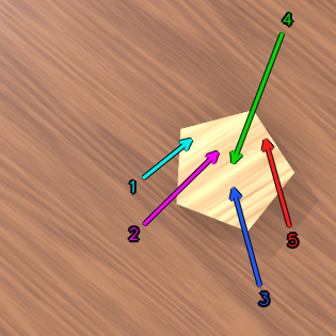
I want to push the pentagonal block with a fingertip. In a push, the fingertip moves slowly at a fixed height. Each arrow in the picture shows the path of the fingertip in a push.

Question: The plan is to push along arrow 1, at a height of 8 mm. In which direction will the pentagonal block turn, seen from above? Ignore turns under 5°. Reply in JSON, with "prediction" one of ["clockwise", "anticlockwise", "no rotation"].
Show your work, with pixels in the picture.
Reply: The push goes from (143, 177) to (190, 140).
In the picture, it goes mostly right.
The center of mass is at (229, 170).
The push's line passes above the center of mass.
Pushing right, above the center of mass, turns it clockwise.
Answer: {"prediction": "clockwise"}
